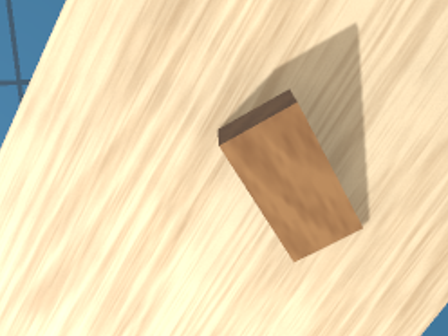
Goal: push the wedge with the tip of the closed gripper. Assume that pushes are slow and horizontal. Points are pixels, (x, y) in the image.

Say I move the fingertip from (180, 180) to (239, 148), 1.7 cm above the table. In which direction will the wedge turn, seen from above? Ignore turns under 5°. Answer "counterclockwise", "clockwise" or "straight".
clockwise
